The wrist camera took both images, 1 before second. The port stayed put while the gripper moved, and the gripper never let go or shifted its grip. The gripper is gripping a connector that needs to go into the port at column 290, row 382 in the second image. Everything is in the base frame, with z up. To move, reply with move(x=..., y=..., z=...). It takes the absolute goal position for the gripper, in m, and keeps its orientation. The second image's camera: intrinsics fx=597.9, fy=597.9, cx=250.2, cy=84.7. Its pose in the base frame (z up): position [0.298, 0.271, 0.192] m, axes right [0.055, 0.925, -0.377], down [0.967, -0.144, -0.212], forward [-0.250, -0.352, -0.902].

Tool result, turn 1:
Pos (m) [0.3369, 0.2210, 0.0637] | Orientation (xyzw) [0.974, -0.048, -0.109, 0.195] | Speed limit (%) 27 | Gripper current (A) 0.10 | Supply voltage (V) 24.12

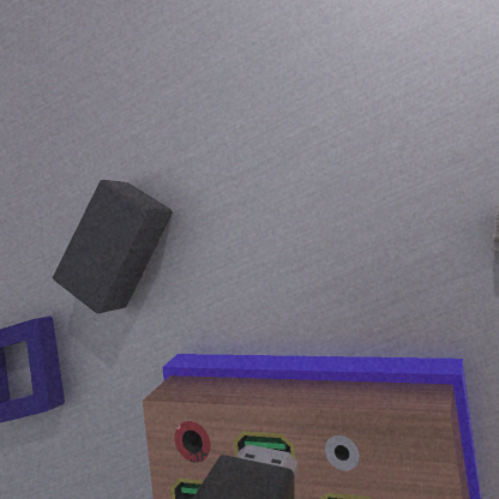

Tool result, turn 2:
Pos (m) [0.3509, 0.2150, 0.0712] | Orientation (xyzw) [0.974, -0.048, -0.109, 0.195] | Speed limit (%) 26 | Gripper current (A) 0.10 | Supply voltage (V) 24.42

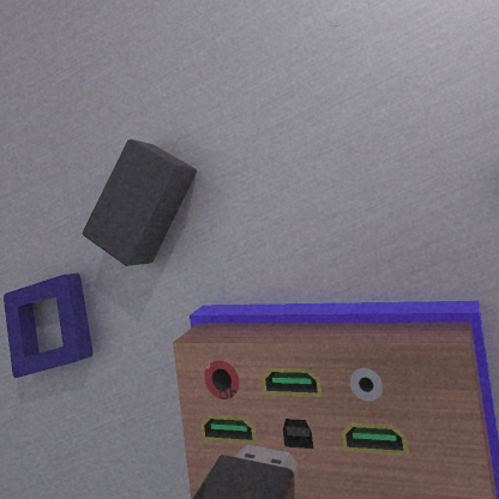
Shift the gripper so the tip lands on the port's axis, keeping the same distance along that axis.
move(x=0.3461, y=0.2124, z=0.0722)
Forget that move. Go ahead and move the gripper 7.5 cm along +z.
move(x=0.3509, y=0.2150, z=0.1462)
